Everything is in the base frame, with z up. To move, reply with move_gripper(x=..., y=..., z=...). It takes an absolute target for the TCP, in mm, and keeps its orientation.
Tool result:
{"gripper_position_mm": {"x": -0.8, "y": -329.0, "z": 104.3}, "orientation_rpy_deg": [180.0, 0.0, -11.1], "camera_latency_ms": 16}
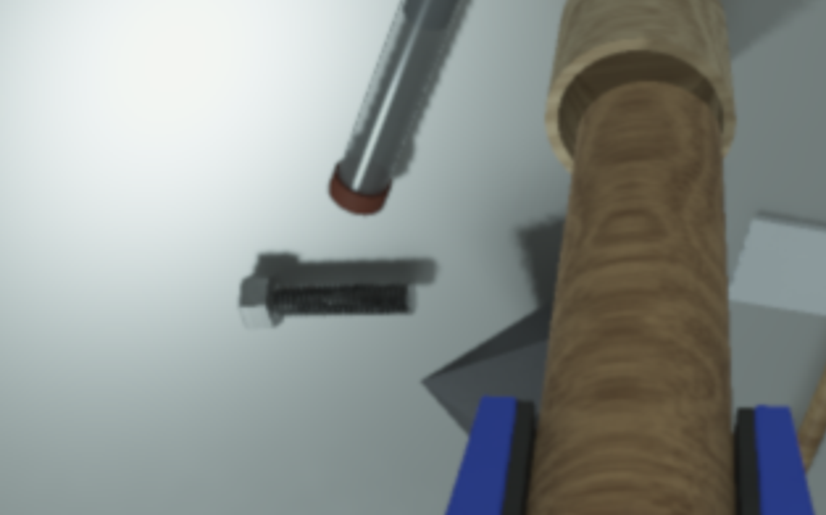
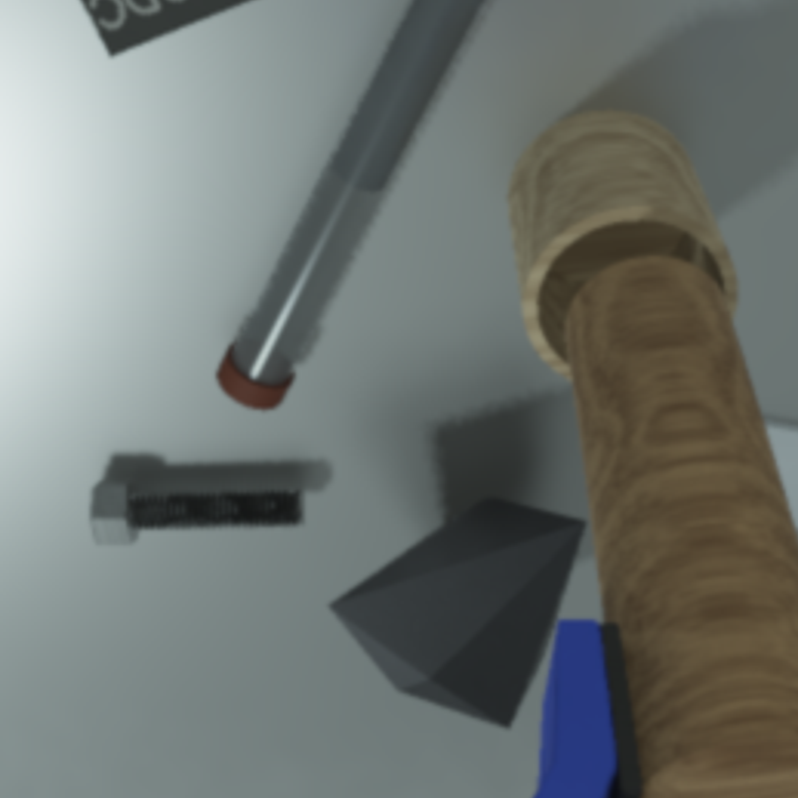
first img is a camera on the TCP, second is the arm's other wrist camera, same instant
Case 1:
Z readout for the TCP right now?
104.3 mm
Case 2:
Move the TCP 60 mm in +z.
move_gripper(x=-0.8, y=-329.0, z=164.3)
